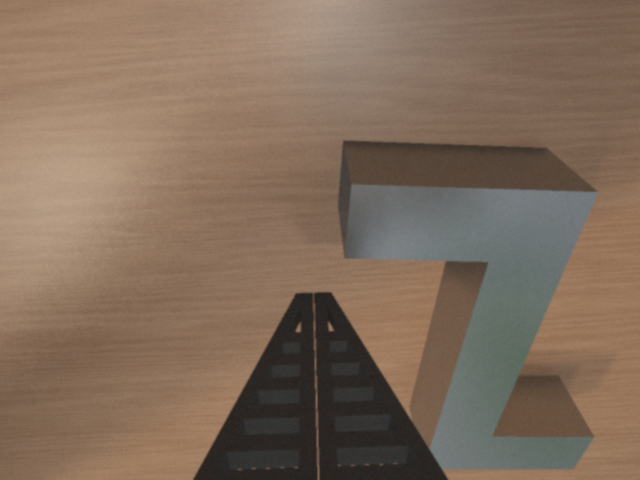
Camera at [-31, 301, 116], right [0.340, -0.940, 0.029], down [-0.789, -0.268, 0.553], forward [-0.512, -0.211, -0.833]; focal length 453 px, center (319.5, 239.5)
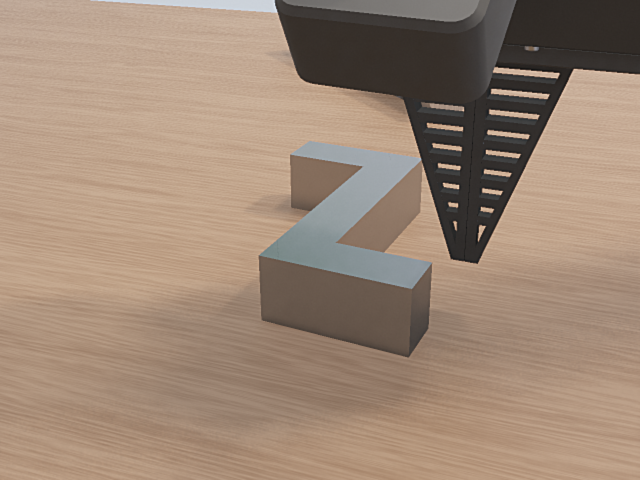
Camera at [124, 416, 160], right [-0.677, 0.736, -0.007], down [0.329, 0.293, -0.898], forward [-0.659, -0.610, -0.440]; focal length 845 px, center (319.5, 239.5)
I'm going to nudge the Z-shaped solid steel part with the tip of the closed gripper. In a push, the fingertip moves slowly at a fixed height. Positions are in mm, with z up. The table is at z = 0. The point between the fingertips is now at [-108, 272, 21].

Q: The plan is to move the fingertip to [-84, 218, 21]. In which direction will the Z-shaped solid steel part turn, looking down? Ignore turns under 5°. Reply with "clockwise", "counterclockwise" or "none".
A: clockwise
